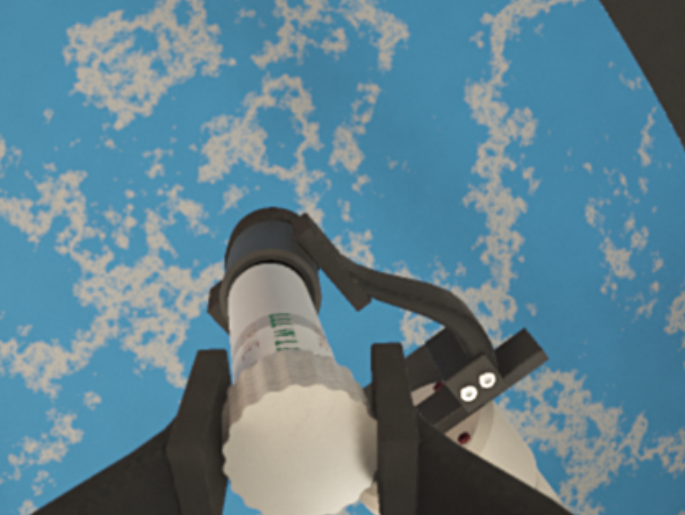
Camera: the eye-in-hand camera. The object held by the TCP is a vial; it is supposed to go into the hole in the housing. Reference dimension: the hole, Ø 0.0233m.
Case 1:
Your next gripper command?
Swing the vial's rear end 5° left, pivoting on its tip. Move the vial 1 mm right and 3 mm away from the camera. Then slide it straight in.
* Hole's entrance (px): [270, 298]
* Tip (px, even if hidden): [268, 301]
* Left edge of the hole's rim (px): [232, 296]
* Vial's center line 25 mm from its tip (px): [275, 333]
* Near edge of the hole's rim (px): [272, 261]
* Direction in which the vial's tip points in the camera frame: [-0.17, -0.44, 0.88]
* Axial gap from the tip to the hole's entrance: 12 mm
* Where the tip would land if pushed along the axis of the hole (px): [268, 288]
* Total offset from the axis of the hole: 3 mm
